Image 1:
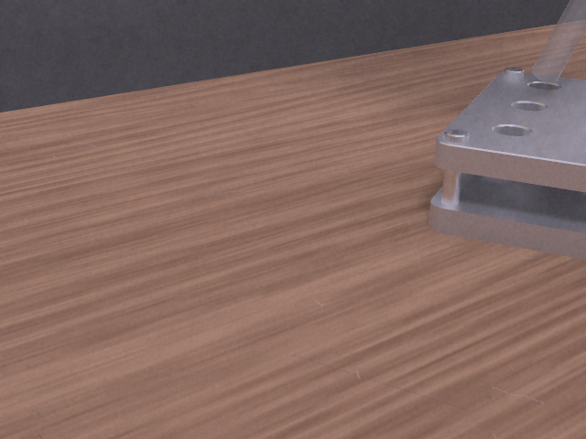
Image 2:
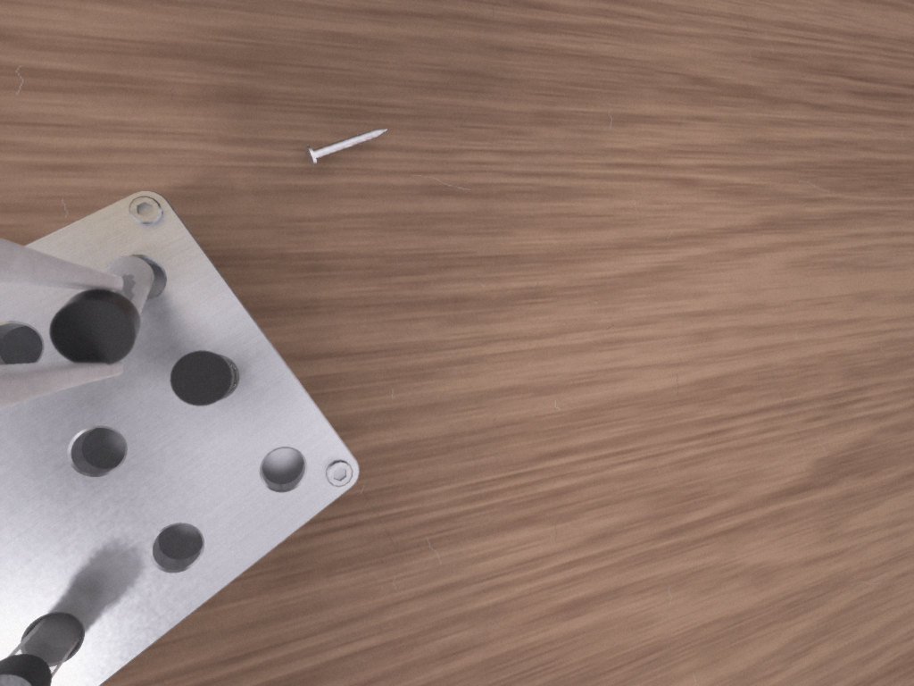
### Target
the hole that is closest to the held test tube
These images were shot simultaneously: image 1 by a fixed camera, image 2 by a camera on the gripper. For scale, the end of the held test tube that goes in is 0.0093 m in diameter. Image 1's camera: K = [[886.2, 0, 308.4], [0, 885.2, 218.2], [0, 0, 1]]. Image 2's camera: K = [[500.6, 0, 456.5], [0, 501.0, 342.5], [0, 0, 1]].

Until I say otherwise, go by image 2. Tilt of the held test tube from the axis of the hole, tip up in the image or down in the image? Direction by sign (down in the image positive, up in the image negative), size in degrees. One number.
-22
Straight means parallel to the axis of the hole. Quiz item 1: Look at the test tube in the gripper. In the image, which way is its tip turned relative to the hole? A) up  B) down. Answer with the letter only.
A
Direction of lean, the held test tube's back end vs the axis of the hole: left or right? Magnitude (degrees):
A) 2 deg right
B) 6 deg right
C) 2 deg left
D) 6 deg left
B
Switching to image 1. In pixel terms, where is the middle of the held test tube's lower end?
(543, 76)
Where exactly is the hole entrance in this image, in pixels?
(544, 85)
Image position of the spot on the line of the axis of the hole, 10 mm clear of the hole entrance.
(548, 56)
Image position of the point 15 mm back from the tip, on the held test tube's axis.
(564, 38)
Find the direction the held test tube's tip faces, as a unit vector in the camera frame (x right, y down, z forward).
[-0.31, 0.73, 0.61]
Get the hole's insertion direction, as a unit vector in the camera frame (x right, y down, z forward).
[-0.03, 0.92, 0.39]
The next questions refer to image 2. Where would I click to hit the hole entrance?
(139, 278)
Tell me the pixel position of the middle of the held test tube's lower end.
(131, 275)
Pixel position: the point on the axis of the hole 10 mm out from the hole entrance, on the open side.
(128, 270)
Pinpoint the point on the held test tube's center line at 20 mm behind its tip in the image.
(117, 296)
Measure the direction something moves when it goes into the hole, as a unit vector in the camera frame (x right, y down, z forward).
[-0.35, 0.06, 0.93]
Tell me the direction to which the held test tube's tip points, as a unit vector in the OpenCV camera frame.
[-0.41, -0.33, 0.85]
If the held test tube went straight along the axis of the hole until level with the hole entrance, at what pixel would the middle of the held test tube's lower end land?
(134, 277)
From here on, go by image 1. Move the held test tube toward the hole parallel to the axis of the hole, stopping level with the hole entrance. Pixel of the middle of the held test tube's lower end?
(542, 85)
